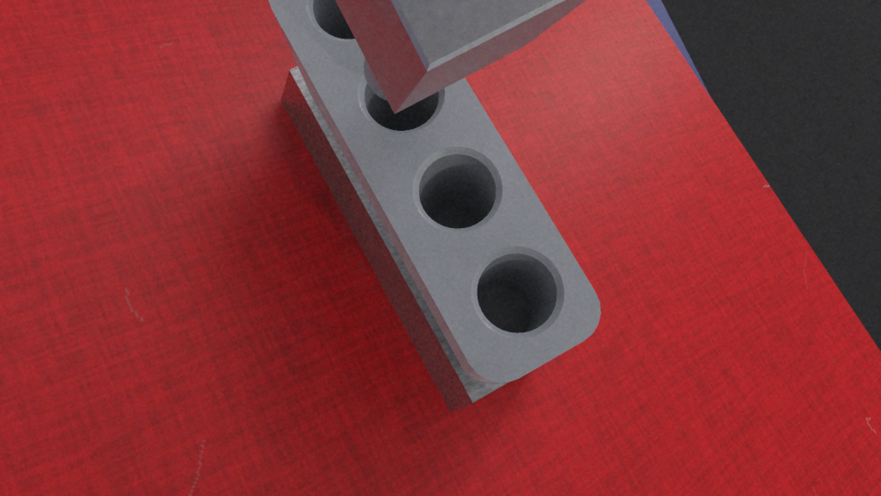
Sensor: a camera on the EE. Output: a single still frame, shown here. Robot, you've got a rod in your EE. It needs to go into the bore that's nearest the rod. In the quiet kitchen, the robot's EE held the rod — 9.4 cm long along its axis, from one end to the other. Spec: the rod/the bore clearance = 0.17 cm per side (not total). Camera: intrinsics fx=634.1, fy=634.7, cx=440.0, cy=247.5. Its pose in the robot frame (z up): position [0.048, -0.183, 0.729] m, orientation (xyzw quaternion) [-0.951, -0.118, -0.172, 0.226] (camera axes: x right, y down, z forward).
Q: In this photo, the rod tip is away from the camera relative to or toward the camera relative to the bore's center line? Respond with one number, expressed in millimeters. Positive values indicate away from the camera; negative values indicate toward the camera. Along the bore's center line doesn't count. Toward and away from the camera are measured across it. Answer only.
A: +1.2
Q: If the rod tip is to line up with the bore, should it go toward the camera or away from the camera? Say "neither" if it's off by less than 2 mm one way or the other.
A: neither
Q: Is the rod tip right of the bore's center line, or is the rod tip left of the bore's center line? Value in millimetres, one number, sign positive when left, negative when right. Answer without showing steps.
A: +0.2
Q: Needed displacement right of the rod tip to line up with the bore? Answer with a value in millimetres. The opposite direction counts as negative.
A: +0.2
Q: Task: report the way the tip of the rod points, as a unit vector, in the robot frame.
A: [0.10, 0.53, -0.84]
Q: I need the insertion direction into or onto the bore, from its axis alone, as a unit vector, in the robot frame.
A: [0.33, 0.29, -0.90]
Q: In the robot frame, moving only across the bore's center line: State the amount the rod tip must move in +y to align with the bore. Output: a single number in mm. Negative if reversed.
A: -1.0
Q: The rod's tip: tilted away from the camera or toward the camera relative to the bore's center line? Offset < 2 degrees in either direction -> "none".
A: away
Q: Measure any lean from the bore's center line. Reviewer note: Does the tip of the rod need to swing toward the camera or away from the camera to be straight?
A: The tip needs to swing 18.5° toward the camera.
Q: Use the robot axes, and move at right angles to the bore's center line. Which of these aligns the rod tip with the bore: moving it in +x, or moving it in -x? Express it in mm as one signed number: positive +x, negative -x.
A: +0.6
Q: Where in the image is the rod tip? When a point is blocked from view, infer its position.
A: (397, 68)
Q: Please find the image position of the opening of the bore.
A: (401, 93)
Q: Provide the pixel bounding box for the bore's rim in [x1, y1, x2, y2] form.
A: [363, 58, 438, 128]
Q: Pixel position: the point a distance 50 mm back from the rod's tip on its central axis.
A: (423, 15)
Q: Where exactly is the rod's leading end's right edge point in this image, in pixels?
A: (429, 65)
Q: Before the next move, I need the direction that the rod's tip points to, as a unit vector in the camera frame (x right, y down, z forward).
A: [-0.15, -0.10, 0.98]
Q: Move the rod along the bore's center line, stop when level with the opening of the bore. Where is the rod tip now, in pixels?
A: (400, 88)
